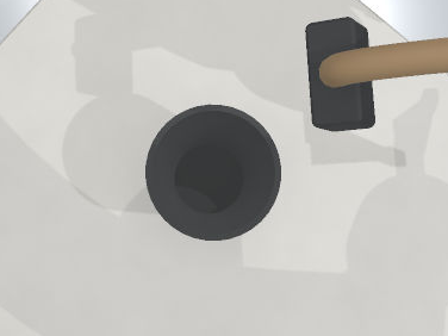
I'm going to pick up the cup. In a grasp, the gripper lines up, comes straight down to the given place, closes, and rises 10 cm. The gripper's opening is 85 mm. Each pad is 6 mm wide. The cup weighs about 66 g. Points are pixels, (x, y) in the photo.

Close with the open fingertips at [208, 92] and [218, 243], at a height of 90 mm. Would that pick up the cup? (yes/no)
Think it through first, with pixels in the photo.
Way in: clear.
The fingers overlap it by 7 mm from their tips.
Width at the pads: 73 mm
Once gripped, the pads press on it head-on.
Weight: about 66 g
Center of mass: [210, 175], 8 mm horizontally from the middle of where it's gripped
The pads can hold that.
Answer: yes
